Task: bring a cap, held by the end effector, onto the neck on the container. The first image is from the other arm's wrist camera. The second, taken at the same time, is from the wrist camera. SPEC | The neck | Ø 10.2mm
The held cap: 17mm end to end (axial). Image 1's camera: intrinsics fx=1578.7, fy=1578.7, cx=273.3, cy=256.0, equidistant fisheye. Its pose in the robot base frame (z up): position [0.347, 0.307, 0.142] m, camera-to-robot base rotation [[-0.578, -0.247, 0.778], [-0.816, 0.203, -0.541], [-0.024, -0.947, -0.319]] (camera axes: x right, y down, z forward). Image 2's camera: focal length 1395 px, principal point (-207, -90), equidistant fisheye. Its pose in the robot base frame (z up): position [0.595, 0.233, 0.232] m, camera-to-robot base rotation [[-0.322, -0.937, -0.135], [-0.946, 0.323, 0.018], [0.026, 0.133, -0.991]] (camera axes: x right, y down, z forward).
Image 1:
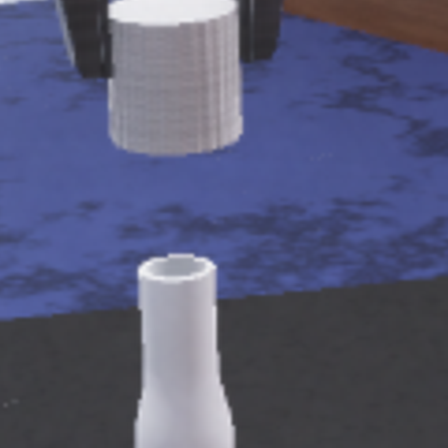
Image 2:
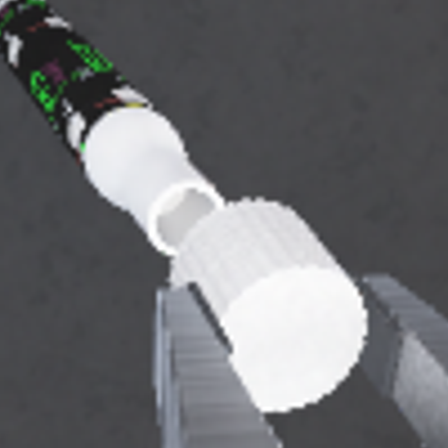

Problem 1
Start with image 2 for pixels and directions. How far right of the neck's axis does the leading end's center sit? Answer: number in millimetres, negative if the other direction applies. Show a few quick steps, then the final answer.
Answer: Leading end at (242, 268), neck at (187, 220)
Gap along the axis ≈ 18.4 mm
Pushed straight on, it lands at (195, 214)
Its miss has a component of 7.7 px right
Scale that way ≈ 7.51 px/mm
Offset = 7.7 / 7.51 = 1.0 mm
Final answer: 1.0
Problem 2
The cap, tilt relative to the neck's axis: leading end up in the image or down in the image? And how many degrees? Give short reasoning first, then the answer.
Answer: Leading end at (242, 268)
10 mm back along its center line: (268, 308)
If it were straight, that would be at (272, 302)
The difference has a component of 6.3 px down in the image
At about 8.52 px/mm, that's 6.3 / 8.52 = 0.7 mm
Its rear end leans asin(0.7 / 10) = 4° that way, so its leading end points up in the image
Final answer: 4° up
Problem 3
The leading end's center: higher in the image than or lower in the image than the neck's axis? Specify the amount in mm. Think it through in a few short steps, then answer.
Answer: Leading end at (242, 268), neck at (187, 220)
Gap along the axis ≈ 18.4 mm
Pushed straight on, it lands at (195, 214)
Its miss has a component of 5.2 px up in the image
Scale that way ≈ 7.46 px/mm
Offset = 5.2 / 7.46 = 0.7 mm
Final answer: 0.7 mm higher
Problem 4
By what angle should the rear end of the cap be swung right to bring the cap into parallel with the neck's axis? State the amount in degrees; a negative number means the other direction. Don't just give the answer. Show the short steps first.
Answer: Leading end at (242, 268)
10 mm back along its center line: (268, 308)
If it were straight, that would be at (272, 302)
The difference has a component of 2.3 px left
At about 8.61 px/mm, that's 2.3 / 8.61 = 0.3 mm
Its rear end leans asin(0.3 / 10) = 2° that way, so its leading end points right
Final answer: 2
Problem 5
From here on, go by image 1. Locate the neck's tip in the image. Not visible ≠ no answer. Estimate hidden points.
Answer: (176, 267)
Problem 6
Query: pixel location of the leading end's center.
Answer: (176, 133)
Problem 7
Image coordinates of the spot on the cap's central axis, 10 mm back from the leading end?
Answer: (173, 61)
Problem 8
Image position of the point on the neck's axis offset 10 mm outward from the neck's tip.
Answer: (173, 196)
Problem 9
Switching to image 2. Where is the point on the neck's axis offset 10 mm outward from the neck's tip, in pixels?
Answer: (211, 248)
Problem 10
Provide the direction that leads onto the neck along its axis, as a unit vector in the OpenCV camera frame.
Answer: [-0.03, -0.13, 0.99]
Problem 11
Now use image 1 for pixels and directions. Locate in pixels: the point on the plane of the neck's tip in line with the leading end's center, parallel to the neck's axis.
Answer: (182, 264)
